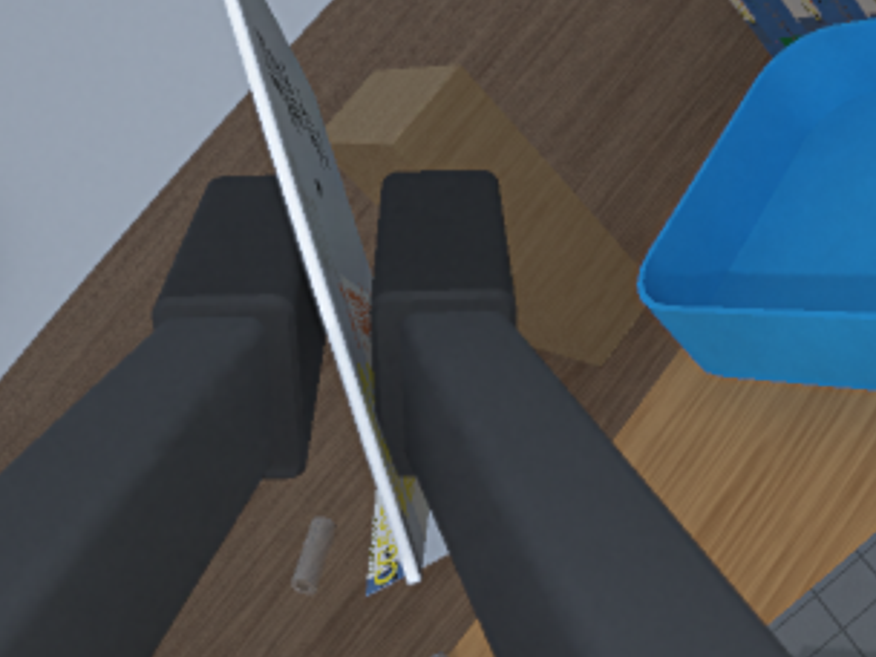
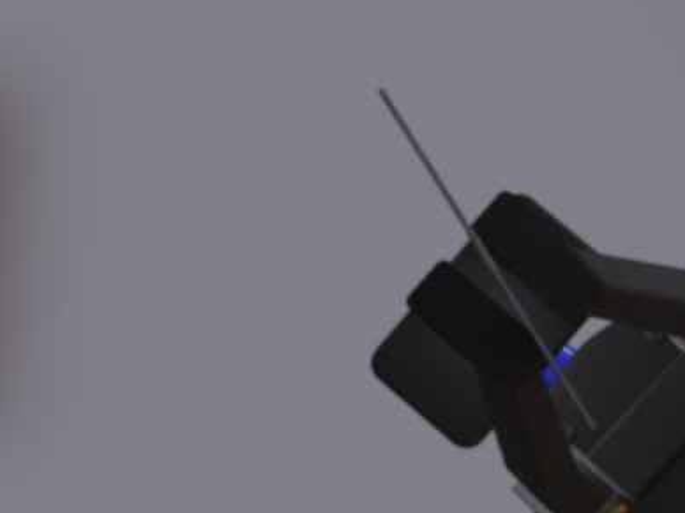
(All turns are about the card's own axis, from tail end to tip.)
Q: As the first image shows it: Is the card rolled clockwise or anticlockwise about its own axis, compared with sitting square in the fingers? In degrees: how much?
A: anticlockwise, 17 degrees

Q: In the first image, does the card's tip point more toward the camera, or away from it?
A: away

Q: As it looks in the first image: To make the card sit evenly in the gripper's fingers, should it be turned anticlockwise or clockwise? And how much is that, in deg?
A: clockwise, 17 degrees
